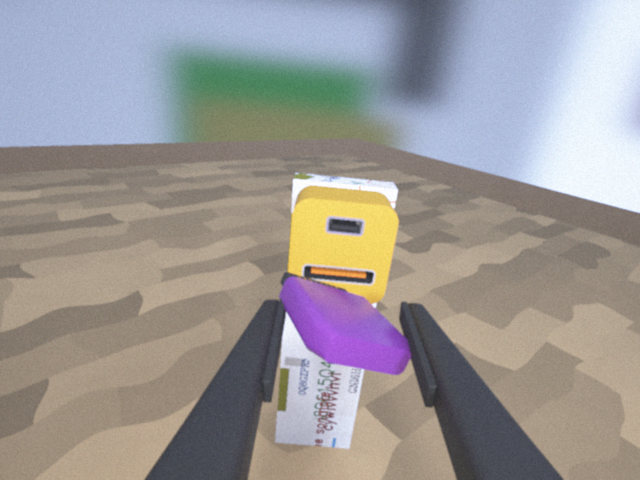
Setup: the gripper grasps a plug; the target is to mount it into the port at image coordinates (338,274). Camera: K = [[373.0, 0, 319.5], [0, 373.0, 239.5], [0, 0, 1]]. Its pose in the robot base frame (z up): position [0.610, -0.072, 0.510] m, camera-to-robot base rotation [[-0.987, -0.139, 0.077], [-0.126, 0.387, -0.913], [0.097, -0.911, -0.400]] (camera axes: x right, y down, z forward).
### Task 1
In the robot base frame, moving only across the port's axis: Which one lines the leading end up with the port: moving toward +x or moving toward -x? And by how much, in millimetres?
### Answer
-x, 9 mm
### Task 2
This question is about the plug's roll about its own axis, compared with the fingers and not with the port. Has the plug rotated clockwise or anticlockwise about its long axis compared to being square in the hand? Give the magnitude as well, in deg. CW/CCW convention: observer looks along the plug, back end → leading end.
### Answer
clockwise, 23.8°
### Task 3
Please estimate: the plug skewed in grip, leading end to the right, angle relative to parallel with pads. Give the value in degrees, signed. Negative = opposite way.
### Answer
-21.1
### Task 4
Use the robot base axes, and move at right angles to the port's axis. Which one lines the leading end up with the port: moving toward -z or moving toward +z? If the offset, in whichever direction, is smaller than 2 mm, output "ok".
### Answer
ok
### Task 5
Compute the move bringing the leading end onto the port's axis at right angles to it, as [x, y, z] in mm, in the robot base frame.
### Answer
[-9.4, -1.0, 1.4]
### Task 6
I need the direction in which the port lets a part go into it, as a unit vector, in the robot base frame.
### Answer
[0.11, -0.99, 0.00]
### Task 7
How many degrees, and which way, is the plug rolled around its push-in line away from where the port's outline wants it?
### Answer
20.3° clockwise.
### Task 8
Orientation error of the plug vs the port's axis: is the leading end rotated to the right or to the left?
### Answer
left
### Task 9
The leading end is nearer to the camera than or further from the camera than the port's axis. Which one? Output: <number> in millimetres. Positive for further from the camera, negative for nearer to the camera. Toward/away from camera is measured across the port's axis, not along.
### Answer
0
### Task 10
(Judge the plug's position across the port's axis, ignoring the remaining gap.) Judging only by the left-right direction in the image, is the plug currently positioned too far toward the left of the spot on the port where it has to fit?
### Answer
Yes
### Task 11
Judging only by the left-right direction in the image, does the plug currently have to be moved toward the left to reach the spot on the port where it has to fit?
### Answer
No
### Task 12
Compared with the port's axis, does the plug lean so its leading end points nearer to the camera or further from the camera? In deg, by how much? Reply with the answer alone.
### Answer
further, 4.4°
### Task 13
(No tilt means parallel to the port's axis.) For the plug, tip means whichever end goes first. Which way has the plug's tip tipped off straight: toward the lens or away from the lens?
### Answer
Away from the lens, by 4.4°.
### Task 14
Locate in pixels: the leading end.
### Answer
(314, 286)
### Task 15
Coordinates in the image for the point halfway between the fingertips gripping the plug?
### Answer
(342, 308)
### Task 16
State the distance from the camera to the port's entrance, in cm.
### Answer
15.0 cm
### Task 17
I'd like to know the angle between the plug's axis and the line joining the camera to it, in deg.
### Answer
32.1°
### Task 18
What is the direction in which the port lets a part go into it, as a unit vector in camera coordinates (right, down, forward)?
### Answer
[0.02, -0.40, 0.92]
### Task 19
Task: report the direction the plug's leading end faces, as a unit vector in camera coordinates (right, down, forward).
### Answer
[-0.35, -0.31, 0.89]
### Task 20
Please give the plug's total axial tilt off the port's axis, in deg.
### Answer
21.6°
